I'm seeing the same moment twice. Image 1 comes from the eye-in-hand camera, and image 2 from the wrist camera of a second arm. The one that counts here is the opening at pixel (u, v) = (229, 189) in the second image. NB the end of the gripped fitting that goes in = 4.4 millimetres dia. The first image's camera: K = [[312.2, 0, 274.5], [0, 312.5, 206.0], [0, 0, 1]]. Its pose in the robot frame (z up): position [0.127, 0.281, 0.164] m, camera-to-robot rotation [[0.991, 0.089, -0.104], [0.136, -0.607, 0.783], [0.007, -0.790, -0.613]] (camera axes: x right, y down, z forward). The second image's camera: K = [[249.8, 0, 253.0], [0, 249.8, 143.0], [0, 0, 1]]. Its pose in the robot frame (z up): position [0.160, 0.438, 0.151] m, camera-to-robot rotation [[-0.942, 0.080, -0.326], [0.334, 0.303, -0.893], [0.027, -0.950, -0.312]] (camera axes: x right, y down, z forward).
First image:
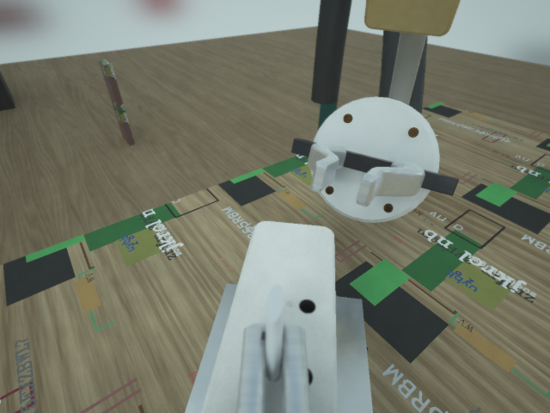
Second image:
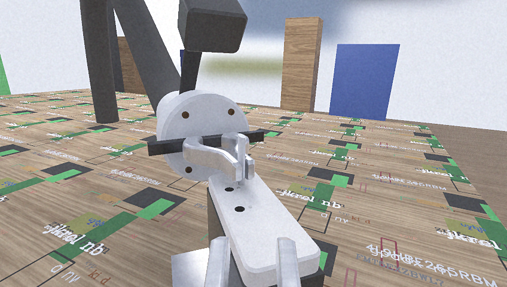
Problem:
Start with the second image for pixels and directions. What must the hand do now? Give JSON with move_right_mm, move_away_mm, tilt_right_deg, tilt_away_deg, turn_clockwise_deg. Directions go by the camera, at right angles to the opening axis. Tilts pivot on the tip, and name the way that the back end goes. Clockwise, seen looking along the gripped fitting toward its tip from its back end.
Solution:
{"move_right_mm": -6.6, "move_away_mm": -2.8, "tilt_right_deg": 0, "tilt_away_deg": 0, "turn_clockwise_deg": 0}
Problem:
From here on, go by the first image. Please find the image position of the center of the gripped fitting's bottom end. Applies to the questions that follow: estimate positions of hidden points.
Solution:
(273, 372)
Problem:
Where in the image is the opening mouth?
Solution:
(302, 376)
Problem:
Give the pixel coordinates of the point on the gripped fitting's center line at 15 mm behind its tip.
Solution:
(274, 339)
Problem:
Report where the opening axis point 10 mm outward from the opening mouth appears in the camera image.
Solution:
(305, 356)
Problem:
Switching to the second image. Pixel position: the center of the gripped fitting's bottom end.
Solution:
(241, 183)
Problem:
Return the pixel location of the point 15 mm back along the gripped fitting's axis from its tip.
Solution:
(241, 159)
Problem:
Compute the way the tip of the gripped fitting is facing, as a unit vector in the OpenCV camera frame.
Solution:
[-0.03, 0.95, 0.31]
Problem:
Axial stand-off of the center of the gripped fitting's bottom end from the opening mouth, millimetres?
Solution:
2.1 mm
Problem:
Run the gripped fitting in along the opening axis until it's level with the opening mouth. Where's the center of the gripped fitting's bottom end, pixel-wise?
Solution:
(241, 186)
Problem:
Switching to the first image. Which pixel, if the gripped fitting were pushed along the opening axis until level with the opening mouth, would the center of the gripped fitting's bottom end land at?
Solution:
(273, 376)
